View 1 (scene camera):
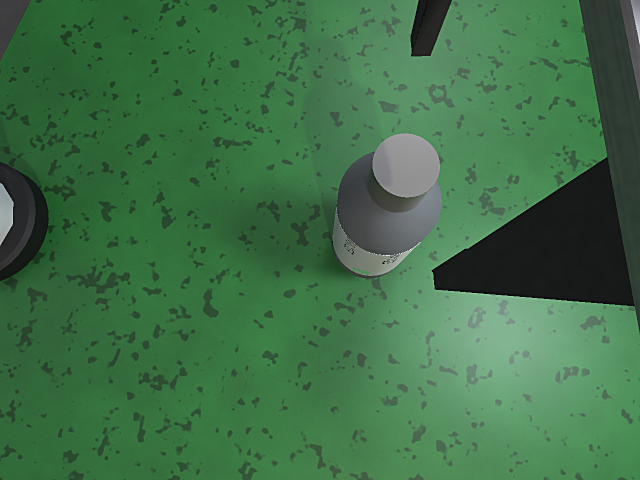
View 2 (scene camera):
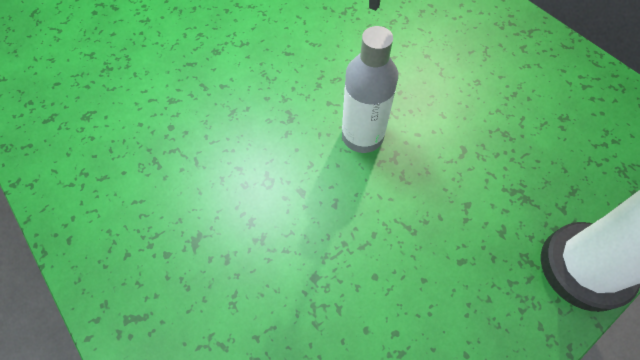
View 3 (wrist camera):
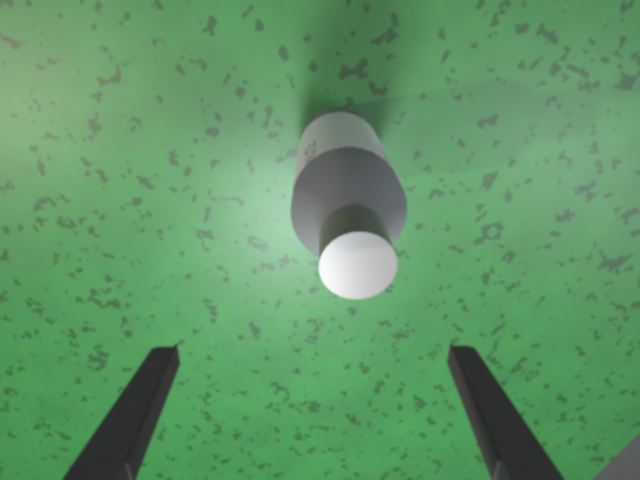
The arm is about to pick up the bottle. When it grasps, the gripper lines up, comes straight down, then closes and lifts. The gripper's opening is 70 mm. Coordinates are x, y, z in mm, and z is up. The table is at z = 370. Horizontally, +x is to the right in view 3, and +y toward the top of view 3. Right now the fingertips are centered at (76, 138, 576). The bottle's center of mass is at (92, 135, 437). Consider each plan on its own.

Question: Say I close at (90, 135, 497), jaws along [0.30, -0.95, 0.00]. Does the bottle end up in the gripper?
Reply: Yes.

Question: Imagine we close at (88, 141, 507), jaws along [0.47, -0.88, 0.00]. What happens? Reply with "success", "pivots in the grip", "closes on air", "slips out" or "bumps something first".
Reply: success

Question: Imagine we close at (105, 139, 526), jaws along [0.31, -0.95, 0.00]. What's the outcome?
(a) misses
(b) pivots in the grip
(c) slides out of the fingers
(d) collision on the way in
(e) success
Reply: c

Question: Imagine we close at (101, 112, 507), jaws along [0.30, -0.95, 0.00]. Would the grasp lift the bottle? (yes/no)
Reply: no

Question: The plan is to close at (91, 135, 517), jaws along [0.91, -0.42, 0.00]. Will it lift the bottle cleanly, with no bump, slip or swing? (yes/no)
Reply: yes

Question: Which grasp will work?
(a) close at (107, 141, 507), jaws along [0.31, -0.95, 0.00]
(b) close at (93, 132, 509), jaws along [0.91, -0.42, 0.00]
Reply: (b)

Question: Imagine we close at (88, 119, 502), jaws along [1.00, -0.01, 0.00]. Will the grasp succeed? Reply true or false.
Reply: false

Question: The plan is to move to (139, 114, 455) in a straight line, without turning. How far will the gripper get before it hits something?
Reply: About 86 mm

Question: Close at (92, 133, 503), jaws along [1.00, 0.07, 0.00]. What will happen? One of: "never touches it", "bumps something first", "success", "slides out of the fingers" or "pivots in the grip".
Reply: success

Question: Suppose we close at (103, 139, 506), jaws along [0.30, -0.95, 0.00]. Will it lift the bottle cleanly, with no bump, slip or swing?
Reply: No.
